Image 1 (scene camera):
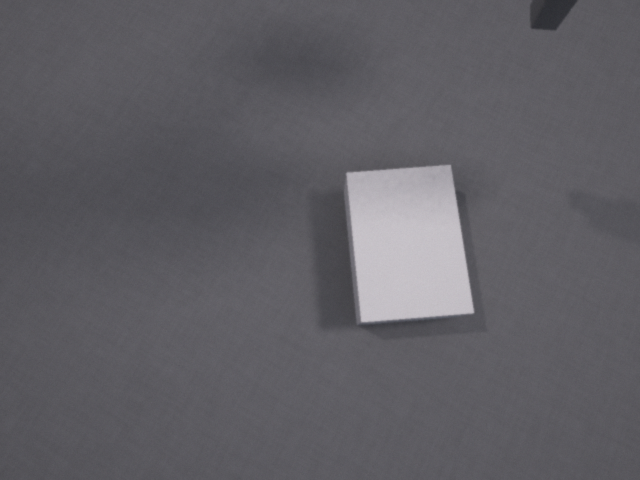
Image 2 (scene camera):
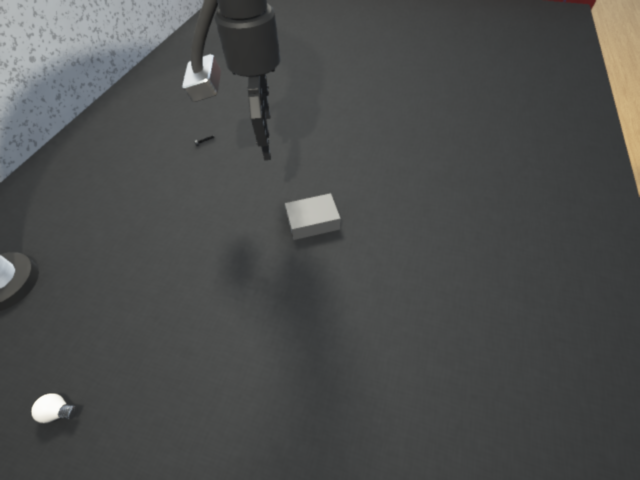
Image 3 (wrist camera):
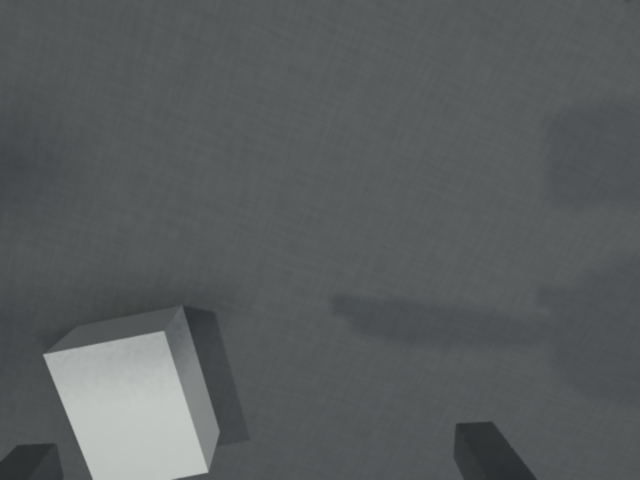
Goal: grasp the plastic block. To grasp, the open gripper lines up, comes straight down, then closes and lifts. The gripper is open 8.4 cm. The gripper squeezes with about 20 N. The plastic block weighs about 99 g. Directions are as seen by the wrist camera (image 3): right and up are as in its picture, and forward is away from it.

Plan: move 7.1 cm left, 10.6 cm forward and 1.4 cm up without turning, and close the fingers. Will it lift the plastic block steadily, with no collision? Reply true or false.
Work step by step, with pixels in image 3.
Open fingertips: (51, 309) and (231, 302)
Their height above the table: 0.8 cm
Way in: clear.
The fingers overlap it by 2.0 cm from their tips.
They only catch its edge, so the first finger pushes it aside.
Answer: false

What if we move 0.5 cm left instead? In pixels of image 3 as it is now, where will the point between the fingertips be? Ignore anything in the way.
(235, 451)

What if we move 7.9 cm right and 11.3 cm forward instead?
(455, 332)

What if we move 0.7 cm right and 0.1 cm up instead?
(293, 446)

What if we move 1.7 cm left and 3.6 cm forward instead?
(223, 389)

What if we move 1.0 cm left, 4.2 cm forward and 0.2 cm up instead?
(248, 377)
